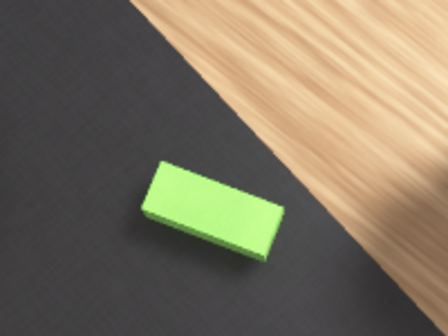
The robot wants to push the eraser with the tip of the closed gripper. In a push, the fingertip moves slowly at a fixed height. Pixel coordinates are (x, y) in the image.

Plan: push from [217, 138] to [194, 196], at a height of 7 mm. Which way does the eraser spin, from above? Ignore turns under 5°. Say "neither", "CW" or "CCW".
CCW
